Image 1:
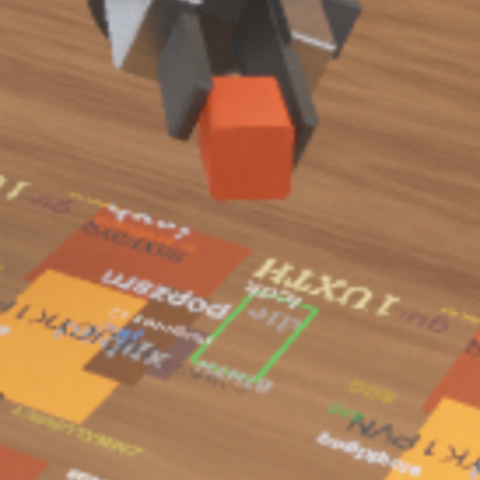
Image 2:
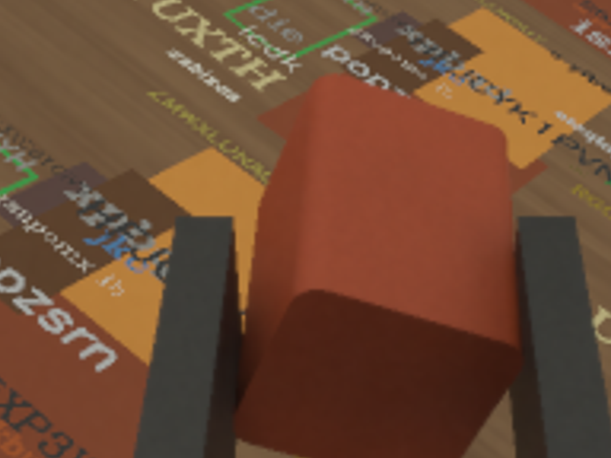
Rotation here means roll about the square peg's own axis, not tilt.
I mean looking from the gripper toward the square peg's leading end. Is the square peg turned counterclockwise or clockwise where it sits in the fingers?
clockwise

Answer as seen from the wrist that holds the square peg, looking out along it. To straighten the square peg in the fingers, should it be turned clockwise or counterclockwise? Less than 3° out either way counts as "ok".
counterclockwise

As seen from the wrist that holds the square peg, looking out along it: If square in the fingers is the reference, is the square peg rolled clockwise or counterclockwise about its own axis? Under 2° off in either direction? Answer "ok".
clockwise

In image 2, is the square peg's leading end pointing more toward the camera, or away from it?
away

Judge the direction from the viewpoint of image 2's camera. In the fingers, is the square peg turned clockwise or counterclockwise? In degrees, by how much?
clockwise, 21°

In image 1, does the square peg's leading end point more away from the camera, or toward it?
toward
